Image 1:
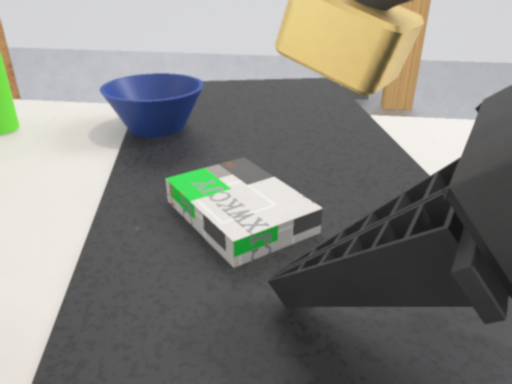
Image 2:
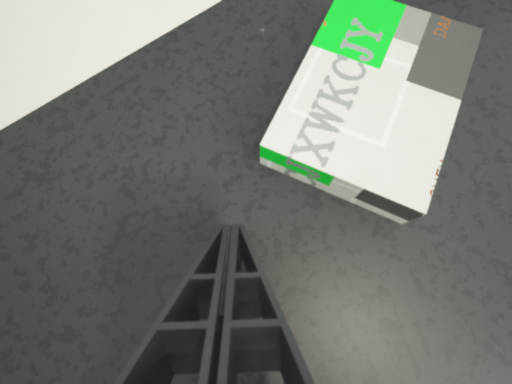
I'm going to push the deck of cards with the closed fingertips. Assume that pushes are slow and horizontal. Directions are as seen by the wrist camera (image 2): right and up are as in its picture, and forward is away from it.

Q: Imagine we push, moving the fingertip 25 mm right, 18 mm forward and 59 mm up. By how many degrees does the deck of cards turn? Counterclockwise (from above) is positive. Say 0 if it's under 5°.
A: -28
